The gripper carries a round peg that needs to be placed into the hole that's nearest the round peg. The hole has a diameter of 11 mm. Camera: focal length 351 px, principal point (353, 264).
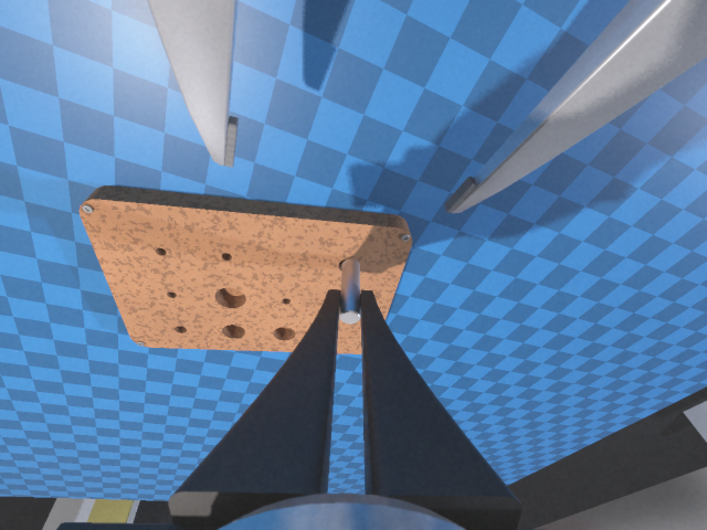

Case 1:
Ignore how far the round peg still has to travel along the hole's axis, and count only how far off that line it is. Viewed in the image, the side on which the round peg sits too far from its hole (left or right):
Right
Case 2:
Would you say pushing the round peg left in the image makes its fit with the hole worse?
No
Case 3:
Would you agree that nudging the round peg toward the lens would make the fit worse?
Yes
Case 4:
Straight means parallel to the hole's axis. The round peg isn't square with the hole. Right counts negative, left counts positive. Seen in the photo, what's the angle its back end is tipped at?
5°
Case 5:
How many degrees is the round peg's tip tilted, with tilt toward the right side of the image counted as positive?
5°
